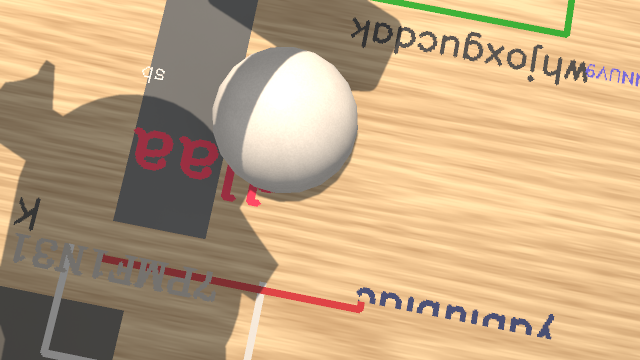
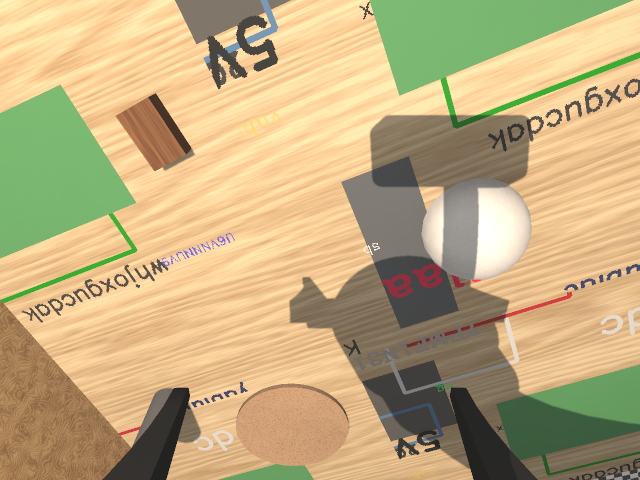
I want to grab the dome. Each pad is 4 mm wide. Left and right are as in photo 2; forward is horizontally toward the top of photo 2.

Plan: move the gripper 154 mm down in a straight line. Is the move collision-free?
Yes
